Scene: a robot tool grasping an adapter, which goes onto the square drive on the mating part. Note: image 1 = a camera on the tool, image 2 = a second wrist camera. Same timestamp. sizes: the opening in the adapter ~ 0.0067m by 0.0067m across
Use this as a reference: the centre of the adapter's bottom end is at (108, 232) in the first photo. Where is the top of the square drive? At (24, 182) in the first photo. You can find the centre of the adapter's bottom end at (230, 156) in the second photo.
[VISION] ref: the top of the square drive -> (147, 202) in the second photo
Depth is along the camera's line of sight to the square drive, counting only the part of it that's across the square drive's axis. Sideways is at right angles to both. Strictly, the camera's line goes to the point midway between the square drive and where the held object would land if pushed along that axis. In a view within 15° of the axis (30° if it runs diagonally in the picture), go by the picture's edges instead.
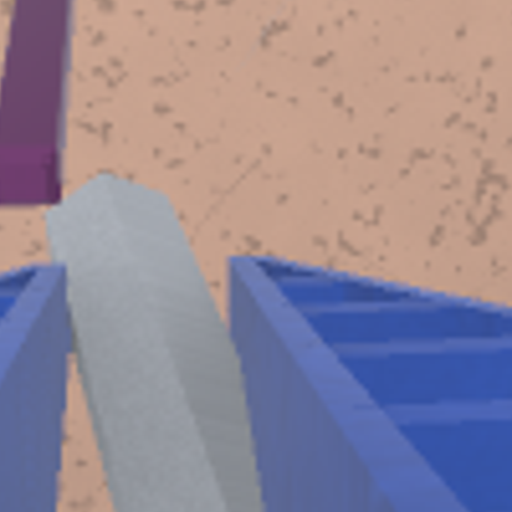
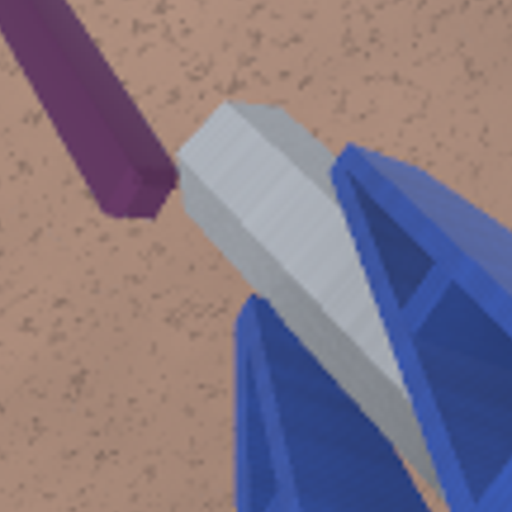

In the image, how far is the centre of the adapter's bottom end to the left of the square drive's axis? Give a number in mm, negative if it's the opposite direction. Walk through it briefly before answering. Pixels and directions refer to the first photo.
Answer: Leading end at (108, 232), square drive at (24, 182)
Gap along the axis ≈ 1.1 mm
Pushed straight on, it lands at (108, 226)
Its miss has a component of 86.6 px to the right
Scale that way ≈ 10.76 px/mm
Offset = 86.6 / 10.76 = 8.0 mm
Answer: -8.0
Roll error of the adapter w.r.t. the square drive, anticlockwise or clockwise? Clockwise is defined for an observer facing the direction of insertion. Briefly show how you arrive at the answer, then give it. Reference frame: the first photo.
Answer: Across its leading end, its midline runs from (47, 212) to (166, 251)
Matched to the square drive, that would run from (42, 241) to (173, 224)
So it's rolled about 28° clockwise
Answer: Clockwise
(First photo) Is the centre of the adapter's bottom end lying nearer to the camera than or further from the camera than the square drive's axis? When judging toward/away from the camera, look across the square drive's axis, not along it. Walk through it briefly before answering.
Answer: The first photo: leading end at (108, 232), square drive at (24, 182)
The second photo: leading end at (230, 156), square drive at (147, 202)
Let g be the gap along the axis, d the offset away from the first photo's camera, and s the offset to the right in the first photo
s ≈ 8.0 mm
In the first photo it looks 3.6 mm out along the axis: 0.48 g + 0.88 d - 0.06 s = 3.6
In the second photo it looks 0.4 mm out along the axis: 0.82 g + 0.48 d - 0.3 s = 0.4
Solving: g = 1.0 mm, d = 4.1 mm
Answer: Further
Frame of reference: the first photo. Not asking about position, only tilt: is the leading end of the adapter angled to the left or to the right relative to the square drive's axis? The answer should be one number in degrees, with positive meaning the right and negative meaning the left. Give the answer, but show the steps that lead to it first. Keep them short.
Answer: Leading end at (108, 232)
30 mm back along its center line: (176, 427)
If it were straight, that would be at (107, 435)
The difference has a component of 67.9 px to the right
At about 13.27 px/mm, that's 67.9 / 13.27 = 5.1 mm
Its tail end leans asin(5.1 / 30) = 10° that way, so its leading end points to the left
Answer: -10
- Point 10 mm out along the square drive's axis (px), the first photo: (17, 237)
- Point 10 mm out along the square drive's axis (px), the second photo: (201, 290)
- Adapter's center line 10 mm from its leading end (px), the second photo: (299, 224)
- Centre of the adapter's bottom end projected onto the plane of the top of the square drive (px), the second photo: (223, 147)
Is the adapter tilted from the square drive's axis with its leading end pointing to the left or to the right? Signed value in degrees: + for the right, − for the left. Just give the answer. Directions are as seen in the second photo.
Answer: -8
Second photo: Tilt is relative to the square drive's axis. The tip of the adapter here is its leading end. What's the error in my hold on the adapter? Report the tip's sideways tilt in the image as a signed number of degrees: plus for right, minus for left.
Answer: -8°
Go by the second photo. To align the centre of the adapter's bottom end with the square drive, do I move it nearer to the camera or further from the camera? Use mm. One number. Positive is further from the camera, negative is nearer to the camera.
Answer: 0.4
